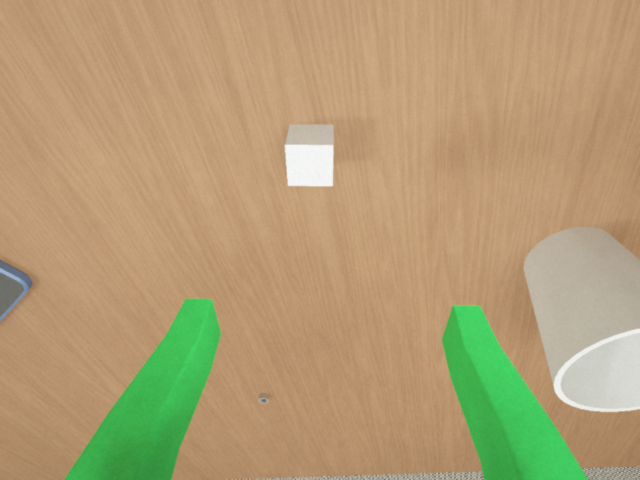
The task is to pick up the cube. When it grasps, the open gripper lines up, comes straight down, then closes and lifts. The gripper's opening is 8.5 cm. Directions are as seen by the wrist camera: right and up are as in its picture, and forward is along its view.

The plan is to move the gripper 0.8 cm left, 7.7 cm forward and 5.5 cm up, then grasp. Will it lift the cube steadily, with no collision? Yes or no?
No

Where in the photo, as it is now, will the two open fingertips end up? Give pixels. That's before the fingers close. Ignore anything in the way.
[237, 194] and [389, 197]
